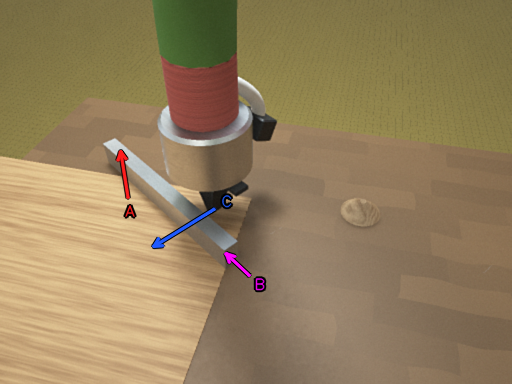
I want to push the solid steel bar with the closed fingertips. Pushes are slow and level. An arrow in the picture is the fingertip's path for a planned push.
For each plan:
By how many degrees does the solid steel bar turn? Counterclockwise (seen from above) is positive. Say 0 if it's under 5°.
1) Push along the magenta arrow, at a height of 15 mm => 0
